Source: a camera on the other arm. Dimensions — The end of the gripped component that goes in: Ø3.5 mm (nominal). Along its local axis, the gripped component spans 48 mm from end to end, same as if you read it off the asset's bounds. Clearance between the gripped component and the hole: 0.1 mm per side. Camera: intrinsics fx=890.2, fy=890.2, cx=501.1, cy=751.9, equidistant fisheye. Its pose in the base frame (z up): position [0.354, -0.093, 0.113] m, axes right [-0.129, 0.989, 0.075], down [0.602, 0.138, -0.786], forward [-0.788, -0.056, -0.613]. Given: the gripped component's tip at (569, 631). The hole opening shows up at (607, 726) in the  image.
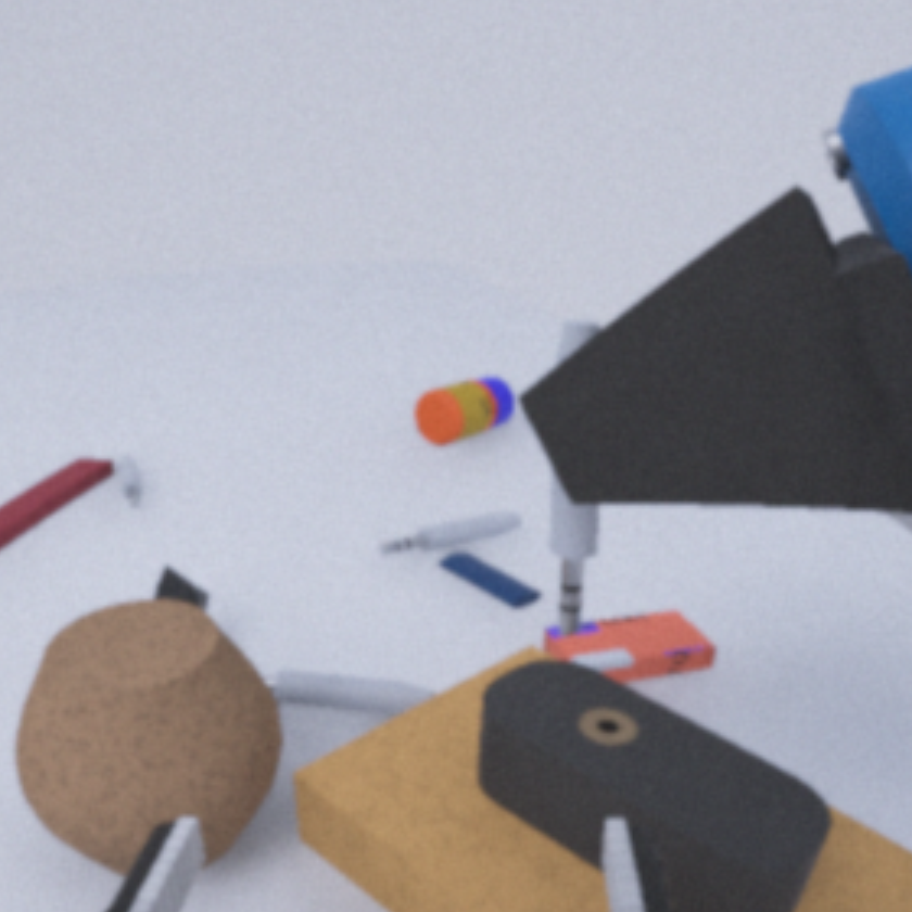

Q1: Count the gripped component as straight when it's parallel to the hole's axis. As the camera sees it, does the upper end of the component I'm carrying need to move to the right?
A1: Yes

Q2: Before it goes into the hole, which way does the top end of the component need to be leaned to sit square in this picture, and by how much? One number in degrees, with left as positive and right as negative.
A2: -4°

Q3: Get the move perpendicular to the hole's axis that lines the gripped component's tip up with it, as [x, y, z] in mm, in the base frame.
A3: [7.2, 8.0, 0.0]

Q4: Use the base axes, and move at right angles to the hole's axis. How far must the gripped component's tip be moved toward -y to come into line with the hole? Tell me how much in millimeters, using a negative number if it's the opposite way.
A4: -8.0
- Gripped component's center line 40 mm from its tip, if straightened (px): (601, 381)
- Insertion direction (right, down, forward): [-0.08, 0.79, 0.61]

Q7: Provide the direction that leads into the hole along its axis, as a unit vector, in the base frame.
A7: [0.00, 0.00, -1.00]
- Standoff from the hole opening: 11.9 mm

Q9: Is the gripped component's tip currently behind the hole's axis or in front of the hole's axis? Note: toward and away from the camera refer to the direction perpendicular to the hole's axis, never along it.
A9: Behind

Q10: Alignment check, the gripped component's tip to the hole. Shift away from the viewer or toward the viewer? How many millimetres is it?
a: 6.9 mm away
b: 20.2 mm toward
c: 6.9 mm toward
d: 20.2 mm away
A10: c
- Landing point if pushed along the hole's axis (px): (561, 694)
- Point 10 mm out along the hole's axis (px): (617, 672)
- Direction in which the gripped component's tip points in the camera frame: [0.00, 0.79, 0.61]
